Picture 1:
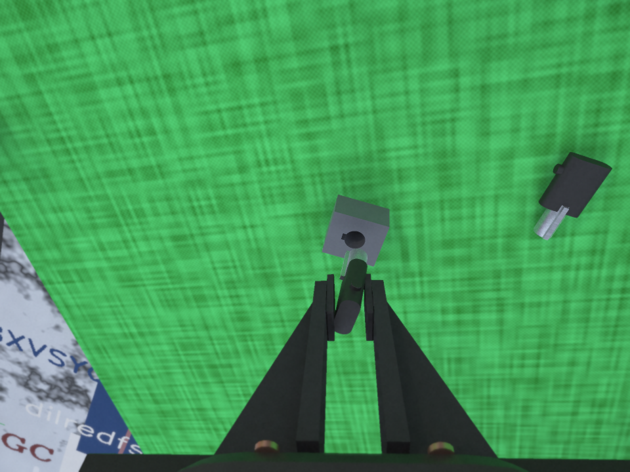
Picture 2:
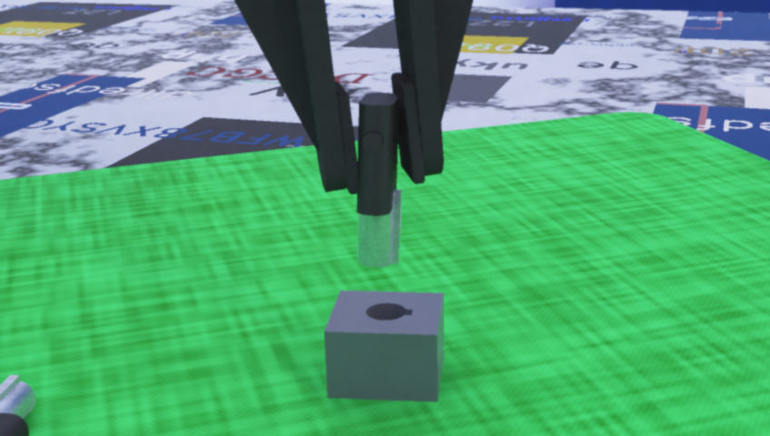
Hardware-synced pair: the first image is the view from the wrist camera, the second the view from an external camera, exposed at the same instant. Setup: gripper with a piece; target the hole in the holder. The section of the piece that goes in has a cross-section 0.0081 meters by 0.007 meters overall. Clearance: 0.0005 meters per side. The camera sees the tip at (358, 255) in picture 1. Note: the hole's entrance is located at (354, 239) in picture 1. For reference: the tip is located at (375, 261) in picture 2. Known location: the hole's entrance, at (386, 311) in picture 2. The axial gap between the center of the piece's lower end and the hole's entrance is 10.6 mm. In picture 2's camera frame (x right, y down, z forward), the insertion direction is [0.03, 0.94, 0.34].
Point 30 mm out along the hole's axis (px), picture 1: (349, 288)
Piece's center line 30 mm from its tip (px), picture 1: (346, 314)
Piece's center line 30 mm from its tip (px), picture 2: (379, 107)
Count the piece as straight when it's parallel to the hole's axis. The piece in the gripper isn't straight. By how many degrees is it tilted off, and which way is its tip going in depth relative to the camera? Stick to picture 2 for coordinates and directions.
4°, tip toward the camera
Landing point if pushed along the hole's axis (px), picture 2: (376, 312)
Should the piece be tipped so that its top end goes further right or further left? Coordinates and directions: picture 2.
left
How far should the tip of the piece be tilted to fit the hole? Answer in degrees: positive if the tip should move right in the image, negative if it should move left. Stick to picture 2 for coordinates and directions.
+3°
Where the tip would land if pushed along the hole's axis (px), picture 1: (359, 240)
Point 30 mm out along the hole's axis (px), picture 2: (382, 164)
